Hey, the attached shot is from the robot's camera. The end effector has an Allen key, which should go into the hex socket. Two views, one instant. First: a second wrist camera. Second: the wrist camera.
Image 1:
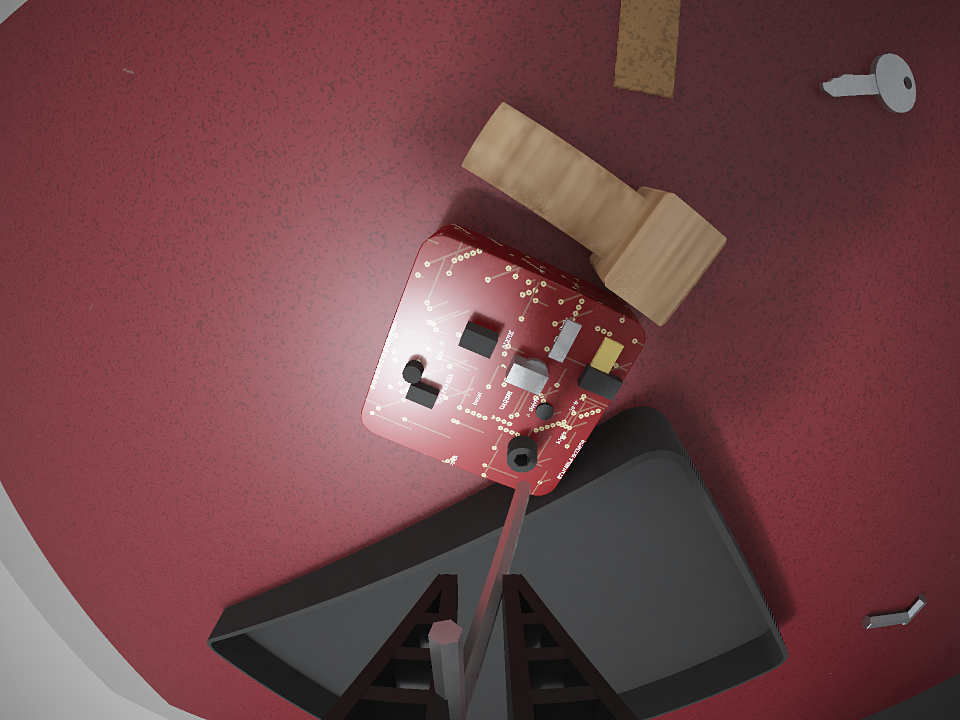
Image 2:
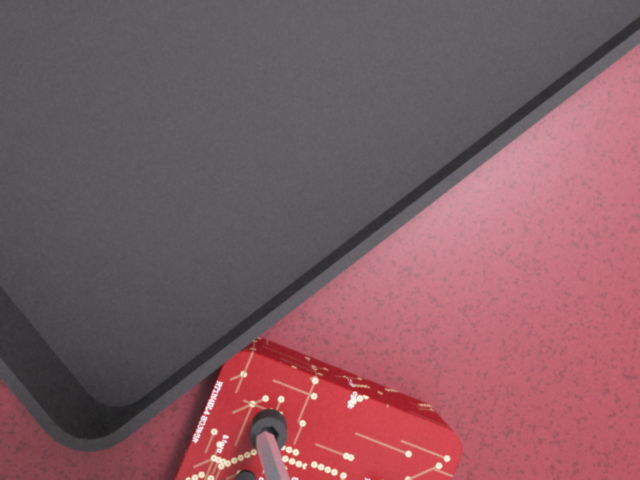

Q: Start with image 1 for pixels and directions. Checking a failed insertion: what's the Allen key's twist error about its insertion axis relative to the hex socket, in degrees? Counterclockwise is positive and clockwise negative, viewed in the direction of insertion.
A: 23°

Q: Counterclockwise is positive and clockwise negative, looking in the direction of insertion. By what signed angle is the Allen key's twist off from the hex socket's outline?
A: +23°

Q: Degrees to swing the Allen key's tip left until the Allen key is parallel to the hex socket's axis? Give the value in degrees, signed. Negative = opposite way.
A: 9

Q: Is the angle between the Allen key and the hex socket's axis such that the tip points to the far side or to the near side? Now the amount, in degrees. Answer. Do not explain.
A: far side, 5°

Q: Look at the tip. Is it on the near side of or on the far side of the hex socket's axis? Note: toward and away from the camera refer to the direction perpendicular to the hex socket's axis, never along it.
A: far side

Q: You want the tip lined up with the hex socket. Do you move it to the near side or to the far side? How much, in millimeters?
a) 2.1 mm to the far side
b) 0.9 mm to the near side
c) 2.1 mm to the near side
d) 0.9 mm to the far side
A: c
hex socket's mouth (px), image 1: (522, 460)
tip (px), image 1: (524, 486)
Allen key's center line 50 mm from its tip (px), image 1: (472, 658)
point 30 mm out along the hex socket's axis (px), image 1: (520, 548)
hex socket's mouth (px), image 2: (268, 436)
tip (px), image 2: (264, 440)
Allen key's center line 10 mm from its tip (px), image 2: (273, 465)
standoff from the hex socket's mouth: 7.6 mm
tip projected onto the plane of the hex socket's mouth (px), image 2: (265, 426)
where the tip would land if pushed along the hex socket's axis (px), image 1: (524, 467)
